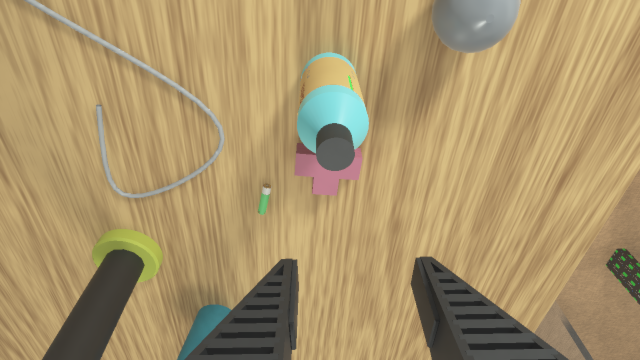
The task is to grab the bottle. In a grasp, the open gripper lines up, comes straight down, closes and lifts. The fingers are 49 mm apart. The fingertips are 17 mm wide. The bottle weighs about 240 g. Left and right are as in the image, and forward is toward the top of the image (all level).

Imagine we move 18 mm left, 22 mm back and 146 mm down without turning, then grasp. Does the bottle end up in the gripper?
No
